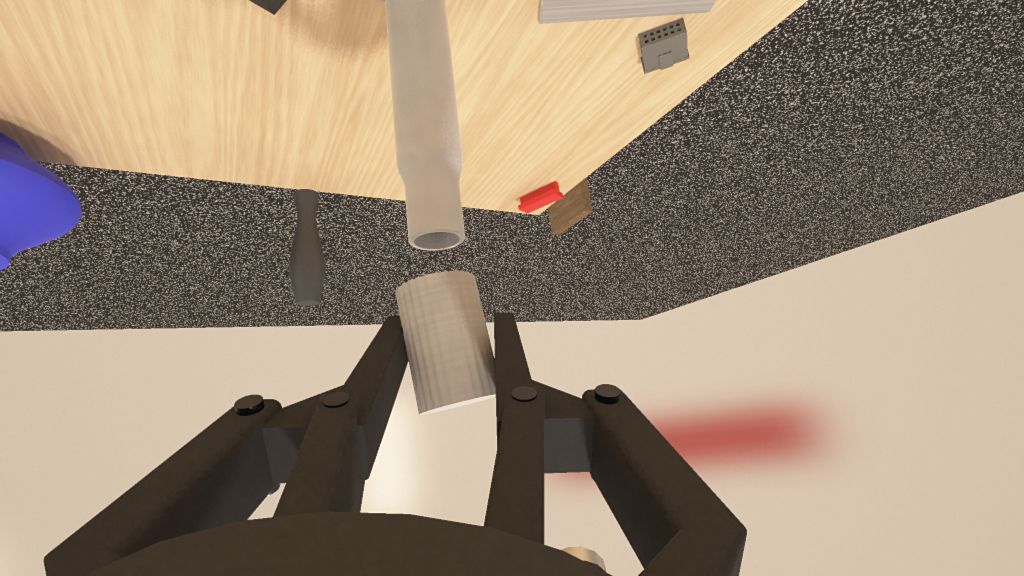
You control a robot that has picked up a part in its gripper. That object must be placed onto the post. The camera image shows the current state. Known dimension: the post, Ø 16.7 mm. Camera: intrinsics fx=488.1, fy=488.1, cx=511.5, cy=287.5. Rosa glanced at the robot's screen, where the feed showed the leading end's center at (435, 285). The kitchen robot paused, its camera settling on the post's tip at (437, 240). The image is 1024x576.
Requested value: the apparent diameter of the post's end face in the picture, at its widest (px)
56

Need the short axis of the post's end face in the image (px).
20

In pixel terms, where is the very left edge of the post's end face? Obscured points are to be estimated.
(408, 242)

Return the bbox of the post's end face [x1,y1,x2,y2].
[408, 230, 465, 250]

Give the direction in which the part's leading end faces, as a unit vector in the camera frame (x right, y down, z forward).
[-0.24, -0.94, 0.25]

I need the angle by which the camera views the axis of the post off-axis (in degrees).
69

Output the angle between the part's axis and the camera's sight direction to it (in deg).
73

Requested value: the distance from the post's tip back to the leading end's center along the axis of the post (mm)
17.4

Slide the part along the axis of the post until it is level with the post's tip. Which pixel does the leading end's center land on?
(430, 224)

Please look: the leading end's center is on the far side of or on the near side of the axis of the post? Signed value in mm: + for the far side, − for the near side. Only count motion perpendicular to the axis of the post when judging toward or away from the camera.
-12.6

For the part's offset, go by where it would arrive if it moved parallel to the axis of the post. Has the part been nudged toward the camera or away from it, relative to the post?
Toward it

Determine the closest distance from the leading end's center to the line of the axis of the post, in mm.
12.7
